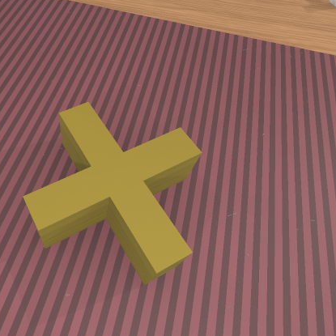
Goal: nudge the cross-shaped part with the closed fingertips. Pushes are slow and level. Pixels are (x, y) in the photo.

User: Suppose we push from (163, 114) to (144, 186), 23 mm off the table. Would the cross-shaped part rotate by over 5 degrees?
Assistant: Yes.
